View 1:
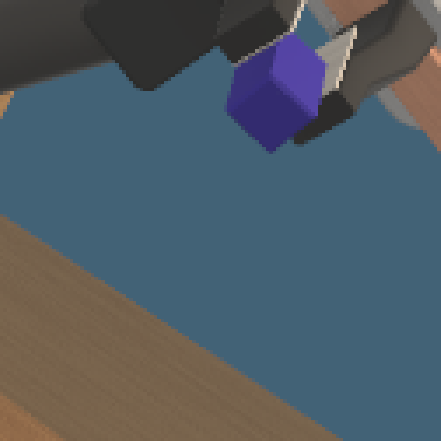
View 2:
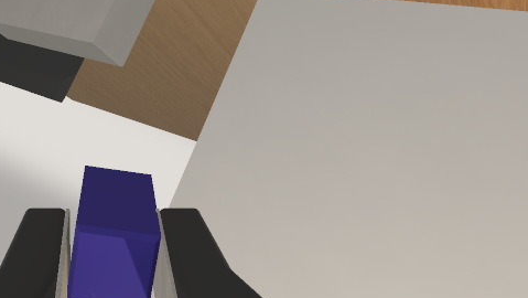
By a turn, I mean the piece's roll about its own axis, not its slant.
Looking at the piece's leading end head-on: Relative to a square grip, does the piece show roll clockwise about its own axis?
No
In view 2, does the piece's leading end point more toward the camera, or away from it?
Away
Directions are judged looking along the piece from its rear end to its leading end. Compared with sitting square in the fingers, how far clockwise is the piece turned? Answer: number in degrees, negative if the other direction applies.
8
